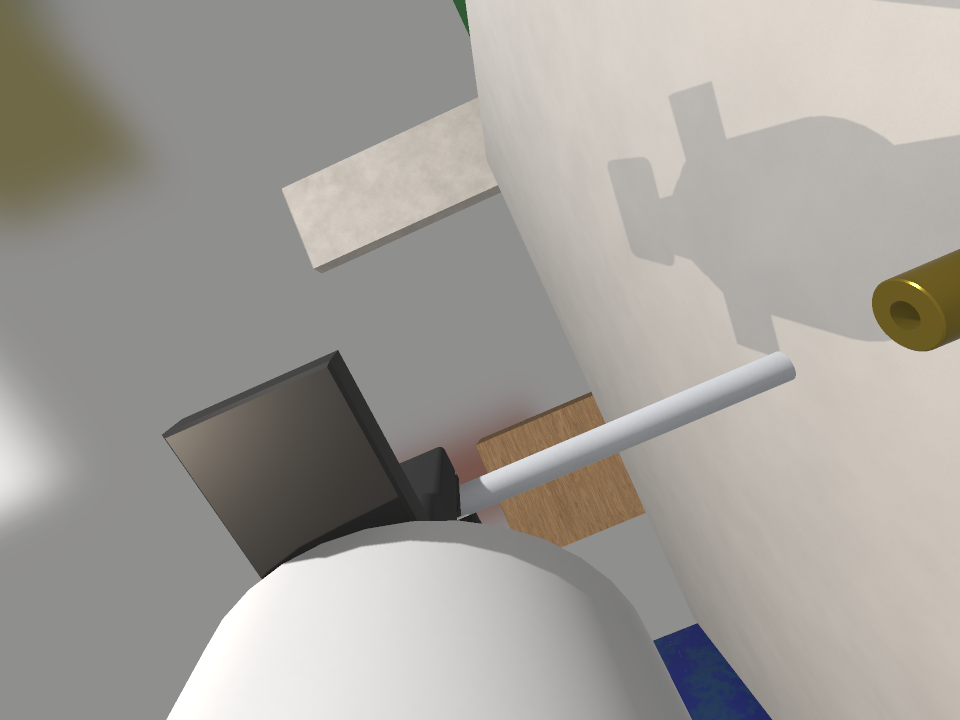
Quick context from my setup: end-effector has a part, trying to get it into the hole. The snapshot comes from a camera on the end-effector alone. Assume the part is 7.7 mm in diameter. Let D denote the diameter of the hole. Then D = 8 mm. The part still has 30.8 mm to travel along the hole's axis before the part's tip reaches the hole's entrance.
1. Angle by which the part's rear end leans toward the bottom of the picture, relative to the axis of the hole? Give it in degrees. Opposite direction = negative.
0
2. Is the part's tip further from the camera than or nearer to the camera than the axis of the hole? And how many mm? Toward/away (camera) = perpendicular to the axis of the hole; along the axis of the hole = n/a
0 mm
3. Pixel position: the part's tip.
(784, 365)
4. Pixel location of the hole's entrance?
(904, 315)
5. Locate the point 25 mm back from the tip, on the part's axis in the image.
(689, 405)
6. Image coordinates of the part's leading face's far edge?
(777, 368)
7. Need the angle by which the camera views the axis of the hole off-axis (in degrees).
54
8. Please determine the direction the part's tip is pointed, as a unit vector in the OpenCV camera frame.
[0.92, -0.40, -0.05]
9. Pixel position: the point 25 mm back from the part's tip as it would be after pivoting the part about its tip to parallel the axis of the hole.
(689, 405)
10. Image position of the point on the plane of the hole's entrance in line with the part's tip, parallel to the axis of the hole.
(904, 315)
